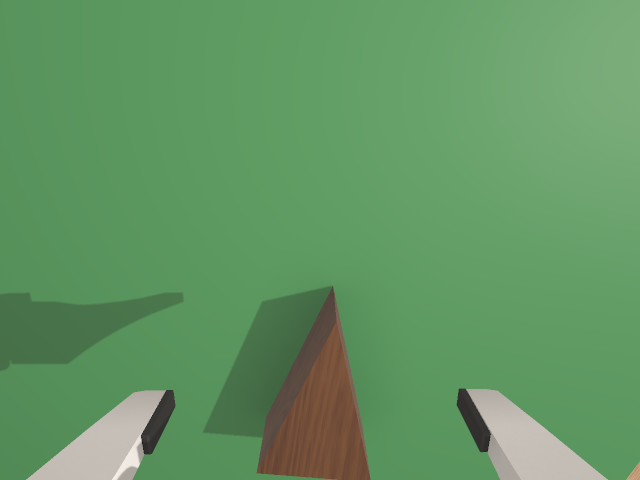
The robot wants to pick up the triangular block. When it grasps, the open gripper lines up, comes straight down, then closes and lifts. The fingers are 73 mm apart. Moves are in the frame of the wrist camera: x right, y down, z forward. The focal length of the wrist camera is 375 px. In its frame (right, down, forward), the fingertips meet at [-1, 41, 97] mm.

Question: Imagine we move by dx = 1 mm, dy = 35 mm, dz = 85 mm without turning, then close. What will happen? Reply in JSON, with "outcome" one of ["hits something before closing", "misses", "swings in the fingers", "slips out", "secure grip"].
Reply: {"outcome": "misses"}

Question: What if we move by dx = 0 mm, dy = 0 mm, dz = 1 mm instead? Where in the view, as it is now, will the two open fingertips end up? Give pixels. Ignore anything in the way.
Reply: [176, 397] and [455, 395]

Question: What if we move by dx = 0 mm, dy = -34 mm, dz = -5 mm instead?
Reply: [167, 265] and [464, 265]

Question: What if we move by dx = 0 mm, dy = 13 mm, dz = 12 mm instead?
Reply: [190, 424] and [442, 422]

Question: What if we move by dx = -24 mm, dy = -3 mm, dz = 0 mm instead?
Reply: [83, 384] and [365, 382]

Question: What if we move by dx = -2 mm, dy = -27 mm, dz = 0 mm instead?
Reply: [167, 291] and [449, 291]

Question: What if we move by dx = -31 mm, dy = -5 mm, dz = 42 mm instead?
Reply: [135, 334] and [332, 334]
